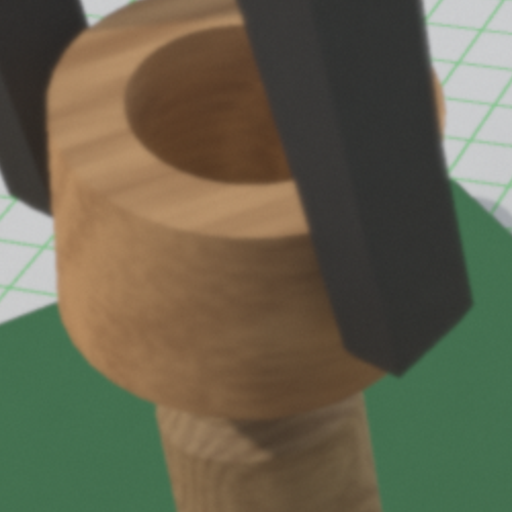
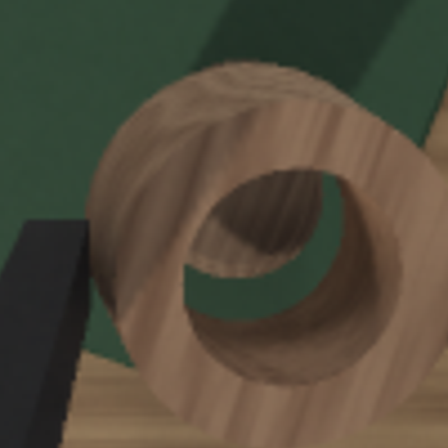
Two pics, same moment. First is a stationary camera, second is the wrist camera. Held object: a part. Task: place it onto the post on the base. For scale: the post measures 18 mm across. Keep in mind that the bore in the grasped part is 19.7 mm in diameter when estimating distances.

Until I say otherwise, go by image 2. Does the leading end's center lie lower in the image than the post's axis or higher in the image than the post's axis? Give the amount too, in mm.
0.0 mm
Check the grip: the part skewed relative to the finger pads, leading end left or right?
left
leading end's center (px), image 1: (246, 285)
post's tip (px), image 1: (255, 378)
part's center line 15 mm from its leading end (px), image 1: (248, 154)
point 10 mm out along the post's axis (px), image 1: (238, 286)
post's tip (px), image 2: (236, 198)
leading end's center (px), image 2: (245, 223)
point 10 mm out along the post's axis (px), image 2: (234, 222)
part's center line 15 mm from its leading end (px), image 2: (279, 262)
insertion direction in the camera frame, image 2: [-0.01, -0.24, 0.97]
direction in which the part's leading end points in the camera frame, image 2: [-0.23, -0.23, 0.95]
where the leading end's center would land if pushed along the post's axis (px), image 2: (247, 198)
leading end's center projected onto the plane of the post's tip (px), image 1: (264, 382)
